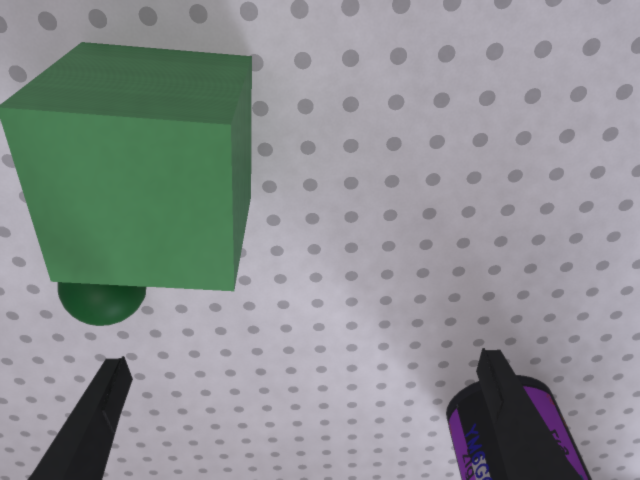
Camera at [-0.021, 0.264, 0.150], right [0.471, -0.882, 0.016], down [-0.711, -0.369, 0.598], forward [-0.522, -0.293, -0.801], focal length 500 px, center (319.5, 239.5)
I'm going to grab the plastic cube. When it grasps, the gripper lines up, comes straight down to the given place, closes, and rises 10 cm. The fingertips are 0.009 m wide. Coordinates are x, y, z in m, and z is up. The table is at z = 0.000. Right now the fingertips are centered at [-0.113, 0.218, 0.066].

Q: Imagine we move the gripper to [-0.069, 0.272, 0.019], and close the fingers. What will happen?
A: It slips out as the fingers close.

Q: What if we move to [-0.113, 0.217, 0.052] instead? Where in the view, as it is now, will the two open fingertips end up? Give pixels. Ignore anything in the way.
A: [147, 329] and [469, 322]

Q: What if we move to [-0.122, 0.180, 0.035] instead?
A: [257, 344] and [523, 338]
